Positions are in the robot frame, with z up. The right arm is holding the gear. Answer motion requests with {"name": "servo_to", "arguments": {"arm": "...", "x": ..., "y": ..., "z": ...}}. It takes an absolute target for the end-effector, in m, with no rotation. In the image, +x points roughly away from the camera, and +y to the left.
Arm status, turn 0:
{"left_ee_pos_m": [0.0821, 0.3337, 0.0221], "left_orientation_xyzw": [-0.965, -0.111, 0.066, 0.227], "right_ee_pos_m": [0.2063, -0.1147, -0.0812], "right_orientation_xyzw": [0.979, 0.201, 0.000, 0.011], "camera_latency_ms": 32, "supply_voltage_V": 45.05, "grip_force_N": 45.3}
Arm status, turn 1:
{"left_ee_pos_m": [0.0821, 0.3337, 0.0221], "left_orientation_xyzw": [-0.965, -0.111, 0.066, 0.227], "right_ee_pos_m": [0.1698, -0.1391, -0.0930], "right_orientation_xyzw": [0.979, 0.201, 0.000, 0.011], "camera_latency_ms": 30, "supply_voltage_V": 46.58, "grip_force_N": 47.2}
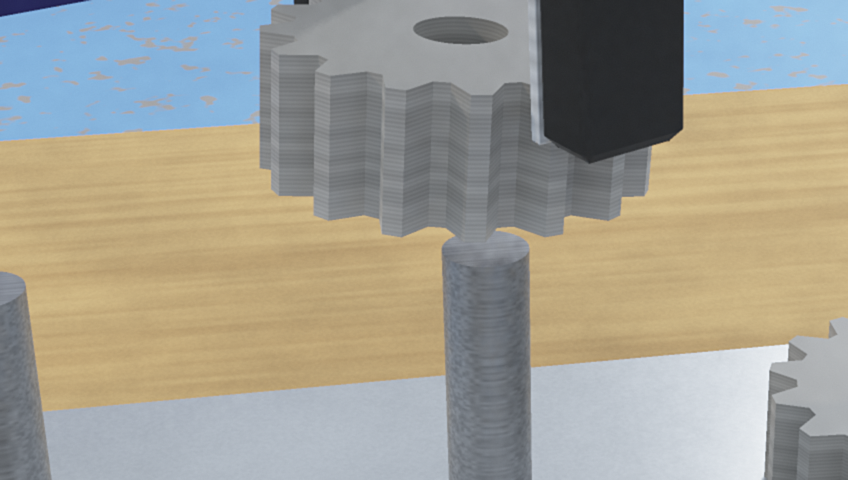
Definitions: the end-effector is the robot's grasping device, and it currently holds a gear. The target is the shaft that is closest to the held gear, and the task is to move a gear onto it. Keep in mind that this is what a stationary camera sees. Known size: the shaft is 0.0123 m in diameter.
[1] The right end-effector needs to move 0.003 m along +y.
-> {"name": "servo_to", "arguments": {"arm": "right", "x": 0.1698, "y": -0.1361, "z": -0.0930}}
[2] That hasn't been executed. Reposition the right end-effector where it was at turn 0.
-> {"name": "servo_to", "arguments": {"arm": "right", "x": 0.2063, "y": -0.1147, "z": -0.0812}}
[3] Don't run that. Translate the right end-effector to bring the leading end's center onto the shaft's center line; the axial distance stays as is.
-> {"name": "servo_to", "arguments": {"arm": "right", "x": 0.1714, "y": -0.1432, "z": -0.0930}}
